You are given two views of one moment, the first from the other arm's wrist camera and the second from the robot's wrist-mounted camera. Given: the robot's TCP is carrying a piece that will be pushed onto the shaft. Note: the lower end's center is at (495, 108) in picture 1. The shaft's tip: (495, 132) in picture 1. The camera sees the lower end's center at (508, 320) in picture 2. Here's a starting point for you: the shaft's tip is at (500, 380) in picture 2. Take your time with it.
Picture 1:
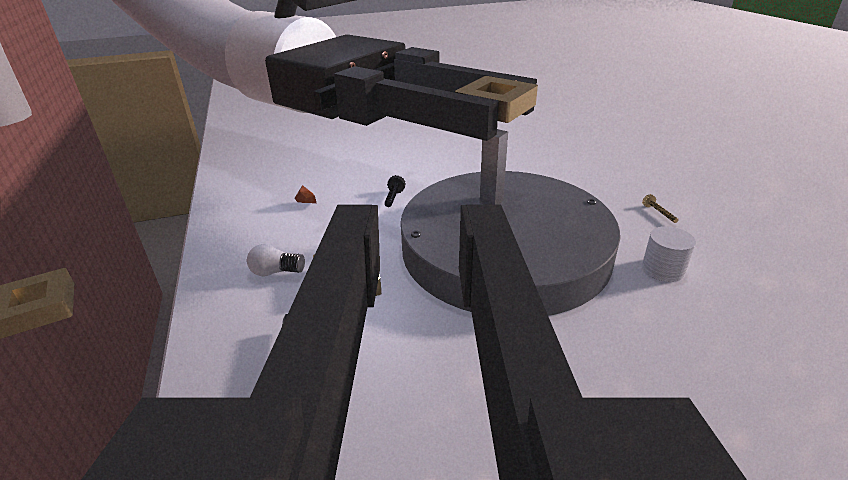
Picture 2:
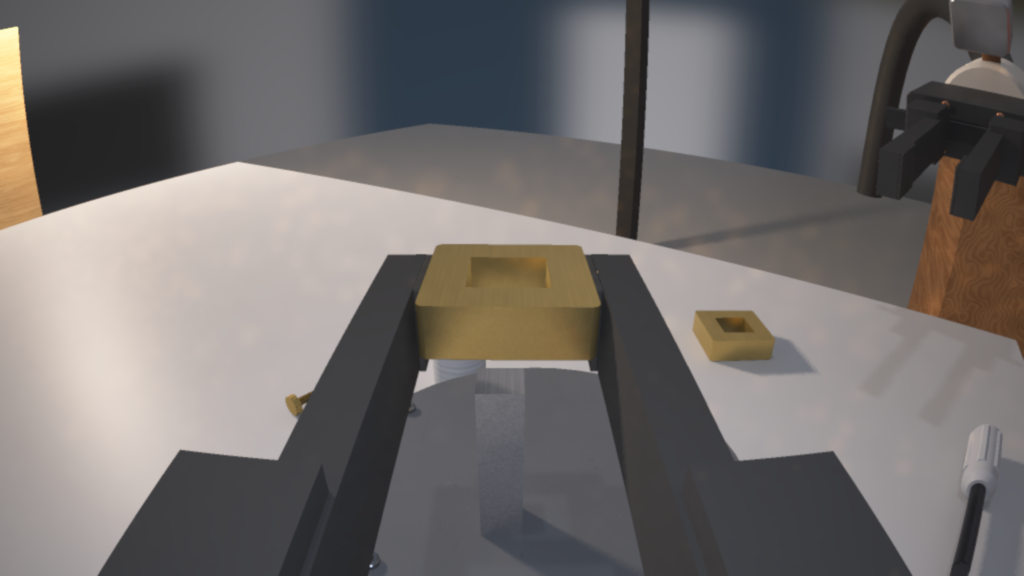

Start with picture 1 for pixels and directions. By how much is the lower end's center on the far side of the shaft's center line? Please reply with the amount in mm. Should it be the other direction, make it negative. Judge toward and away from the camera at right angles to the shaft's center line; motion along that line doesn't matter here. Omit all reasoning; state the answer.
-2
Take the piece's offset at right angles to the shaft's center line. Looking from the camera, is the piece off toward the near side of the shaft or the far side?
Near side
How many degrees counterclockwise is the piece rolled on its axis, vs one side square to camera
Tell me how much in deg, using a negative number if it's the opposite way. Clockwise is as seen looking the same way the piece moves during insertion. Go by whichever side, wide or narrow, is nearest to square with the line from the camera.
-28
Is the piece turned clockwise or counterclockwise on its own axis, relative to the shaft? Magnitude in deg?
0°
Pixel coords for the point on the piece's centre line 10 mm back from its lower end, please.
(496, 91)
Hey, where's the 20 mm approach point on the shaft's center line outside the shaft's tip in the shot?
(497, 101)
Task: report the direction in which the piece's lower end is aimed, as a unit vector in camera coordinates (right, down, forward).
[0.03, 0.83, 0.56]
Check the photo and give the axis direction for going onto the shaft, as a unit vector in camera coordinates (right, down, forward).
[0.03, 0.83, 0.55]
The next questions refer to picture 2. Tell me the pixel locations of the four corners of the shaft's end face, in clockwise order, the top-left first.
(477, 367), (524, 368), (525, 394), (474, 393)
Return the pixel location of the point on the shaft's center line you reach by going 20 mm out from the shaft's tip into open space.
(499, 306)
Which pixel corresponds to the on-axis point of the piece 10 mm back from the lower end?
(508, 280)
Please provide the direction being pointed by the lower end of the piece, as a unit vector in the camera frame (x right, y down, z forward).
[-0.01, 0.92, 0.40]
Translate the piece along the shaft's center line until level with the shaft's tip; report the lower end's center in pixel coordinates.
(508, 380)
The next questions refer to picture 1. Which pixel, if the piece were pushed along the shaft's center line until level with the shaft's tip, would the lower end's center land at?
(494, 133)
